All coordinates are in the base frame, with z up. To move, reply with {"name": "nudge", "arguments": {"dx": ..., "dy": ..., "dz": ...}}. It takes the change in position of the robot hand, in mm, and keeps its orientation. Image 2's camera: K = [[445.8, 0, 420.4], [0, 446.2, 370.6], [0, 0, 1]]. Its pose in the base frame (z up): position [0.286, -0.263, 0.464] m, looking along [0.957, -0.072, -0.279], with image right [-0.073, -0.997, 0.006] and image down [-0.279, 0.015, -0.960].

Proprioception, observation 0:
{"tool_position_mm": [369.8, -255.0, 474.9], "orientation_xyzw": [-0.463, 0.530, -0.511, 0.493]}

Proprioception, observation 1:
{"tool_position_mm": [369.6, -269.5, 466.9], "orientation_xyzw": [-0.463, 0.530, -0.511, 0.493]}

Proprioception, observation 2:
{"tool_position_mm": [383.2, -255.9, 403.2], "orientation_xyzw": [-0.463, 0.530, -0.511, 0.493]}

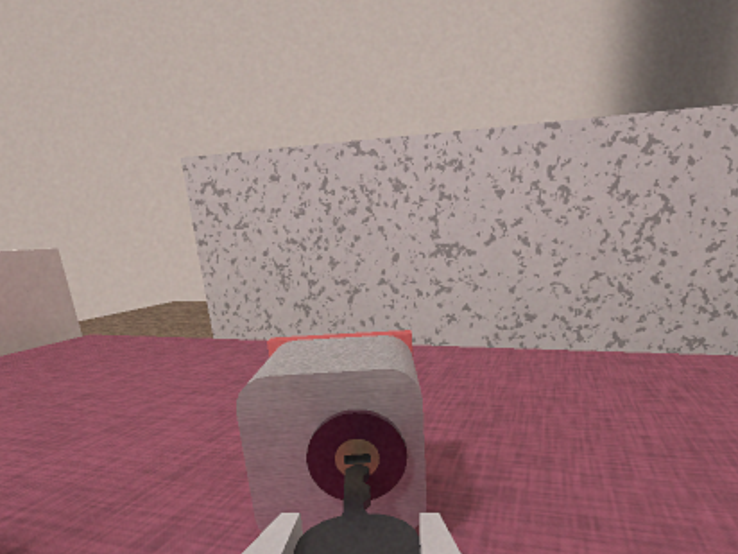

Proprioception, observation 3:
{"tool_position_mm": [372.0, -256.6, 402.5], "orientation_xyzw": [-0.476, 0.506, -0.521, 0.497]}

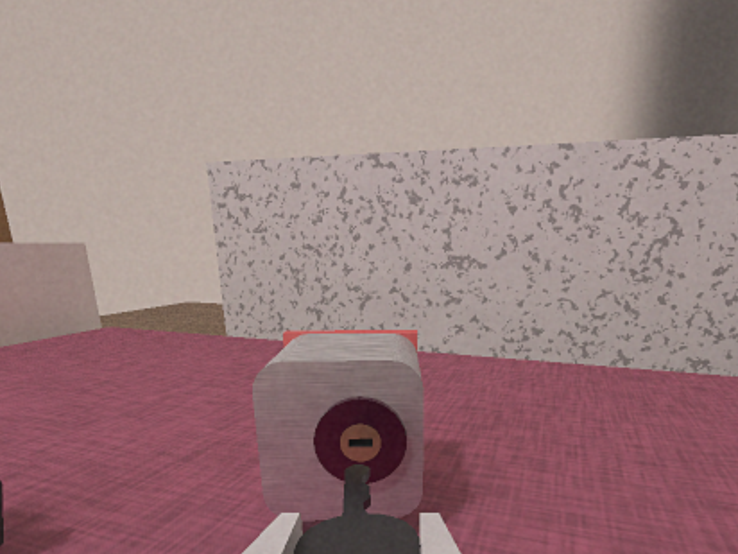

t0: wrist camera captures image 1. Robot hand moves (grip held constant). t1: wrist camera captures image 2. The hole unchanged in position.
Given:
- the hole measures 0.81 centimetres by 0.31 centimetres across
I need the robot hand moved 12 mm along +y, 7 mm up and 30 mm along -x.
{"name": "nudge", "arguments": {"dx": -30.0, "dy": 12.0, "dz": 7.0}}

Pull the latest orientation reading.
[-0.476, 0.506, -0.521, 0.497]

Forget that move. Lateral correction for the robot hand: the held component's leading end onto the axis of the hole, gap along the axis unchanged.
{"name": "nudge", "arguments": {"dx": 0.0, "dy": 0.1, "dz": 2.6}}
